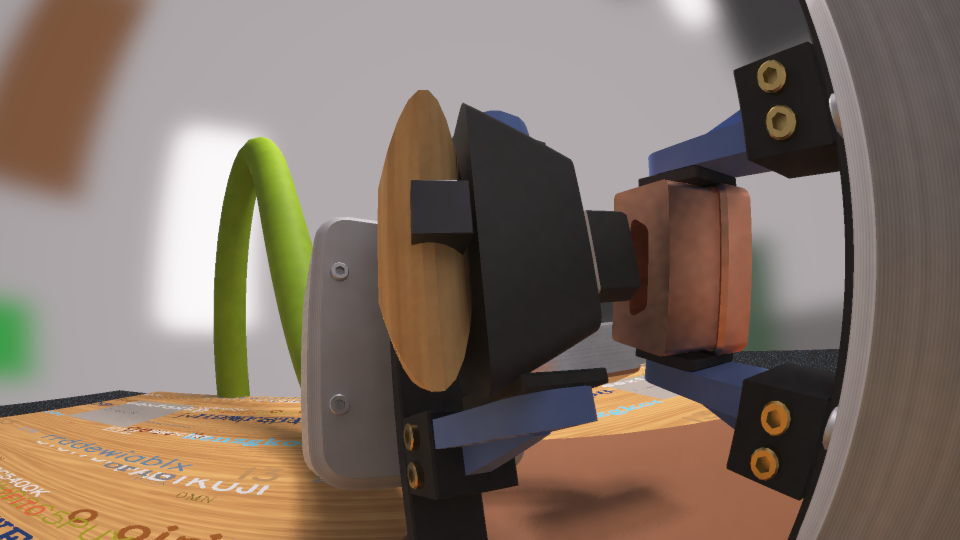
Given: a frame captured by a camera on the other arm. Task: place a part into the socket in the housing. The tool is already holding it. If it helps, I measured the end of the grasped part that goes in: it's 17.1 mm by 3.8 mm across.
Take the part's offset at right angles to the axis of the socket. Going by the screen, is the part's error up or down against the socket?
The error is up on the screen.

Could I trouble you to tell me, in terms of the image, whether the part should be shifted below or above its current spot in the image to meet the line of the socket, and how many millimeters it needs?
Below, 2.9 mm

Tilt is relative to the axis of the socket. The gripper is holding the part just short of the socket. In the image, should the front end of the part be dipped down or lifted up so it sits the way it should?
down

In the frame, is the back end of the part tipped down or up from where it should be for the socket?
down

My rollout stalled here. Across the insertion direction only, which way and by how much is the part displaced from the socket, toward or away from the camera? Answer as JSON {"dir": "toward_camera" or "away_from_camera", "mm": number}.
{"dir": "toward_camera", "mm": 4.6}

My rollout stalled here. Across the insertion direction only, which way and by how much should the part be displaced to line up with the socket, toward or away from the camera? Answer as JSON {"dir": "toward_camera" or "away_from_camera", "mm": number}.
{"dir": "away_from_camera", "mm": 4.6}

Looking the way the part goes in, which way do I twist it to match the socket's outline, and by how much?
Clockwise, 17°
